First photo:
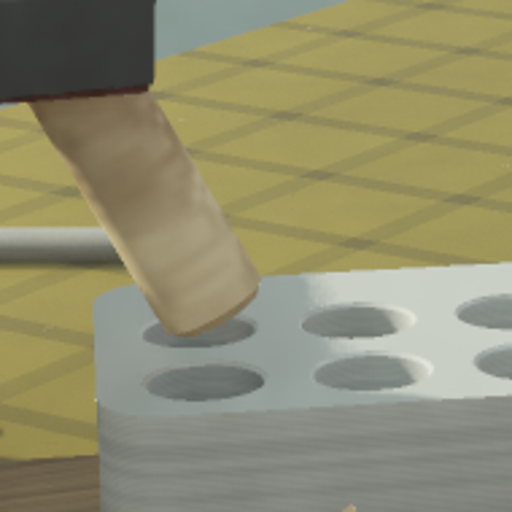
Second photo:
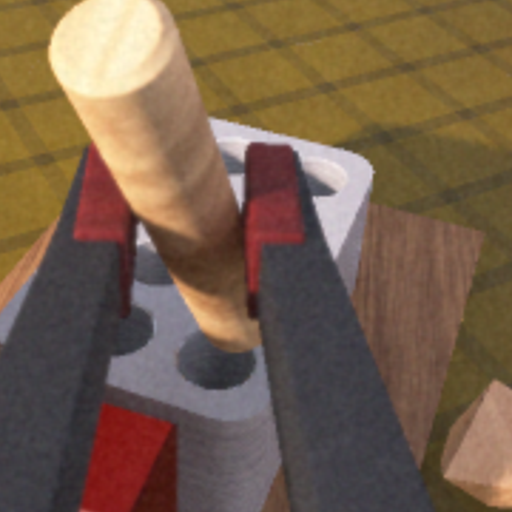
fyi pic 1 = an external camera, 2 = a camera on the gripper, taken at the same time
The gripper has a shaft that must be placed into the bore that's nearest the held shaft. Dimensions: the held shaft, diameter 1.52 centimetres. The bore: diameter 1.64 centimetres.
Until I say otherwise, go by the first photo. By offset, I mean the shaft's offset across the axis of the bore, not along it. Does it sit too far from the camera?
No.
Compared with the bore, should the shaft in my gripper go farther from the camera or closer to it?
It should go farther from the camera.
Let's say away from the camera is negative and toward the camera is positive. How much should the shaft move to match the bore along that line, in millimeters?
-4 mm
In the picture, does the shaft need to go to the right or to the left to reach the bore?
It needs to go to the left.
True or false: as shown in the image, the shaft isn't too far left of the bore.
True
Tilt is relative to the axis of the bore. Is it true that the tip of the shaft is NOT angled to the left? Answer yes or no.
yes
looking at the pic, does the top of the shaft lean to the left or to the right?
left
